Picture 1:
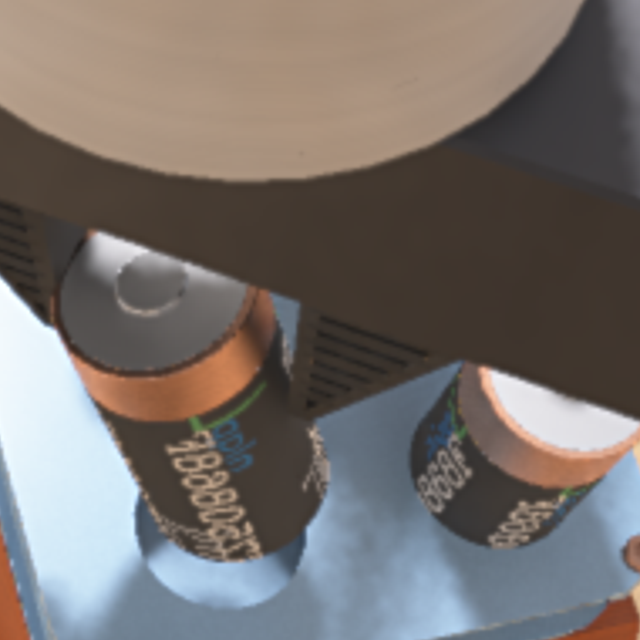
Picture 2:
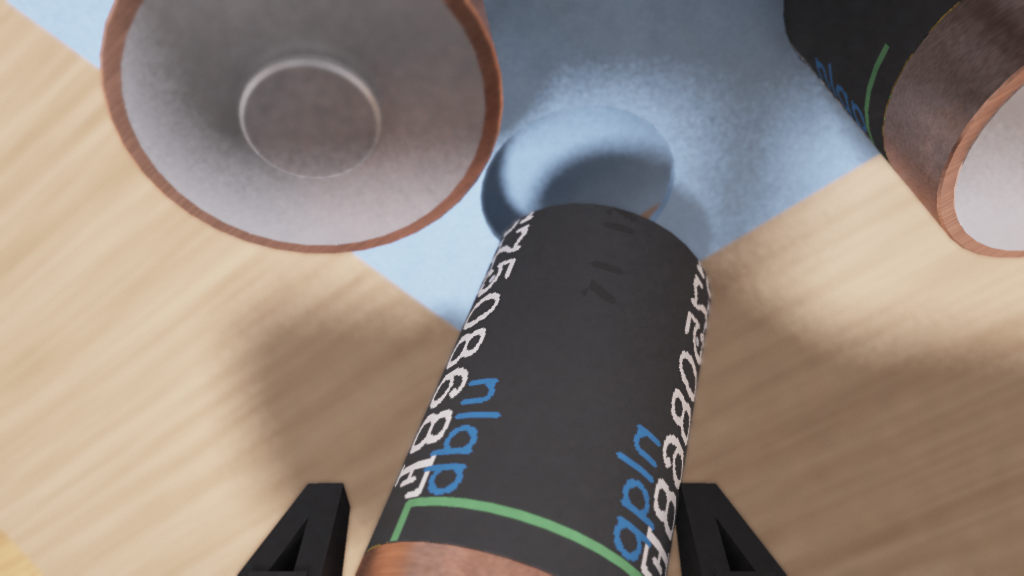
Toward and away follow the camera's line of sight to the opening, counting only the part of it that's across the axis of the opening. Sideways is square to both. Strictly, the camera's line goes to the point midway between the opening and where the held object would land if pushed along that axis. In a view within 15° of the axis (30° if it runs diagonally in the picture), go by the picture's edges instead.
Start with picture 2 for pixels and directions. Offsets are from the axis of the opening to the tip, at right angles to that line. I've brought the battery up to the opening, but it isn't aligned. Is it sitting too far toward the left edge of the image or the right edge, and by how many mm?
The left edge, 1.0 mm

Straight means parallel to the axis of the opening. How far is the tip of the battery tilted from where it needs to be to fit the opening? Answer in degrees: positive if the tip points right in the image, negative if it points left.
+24°
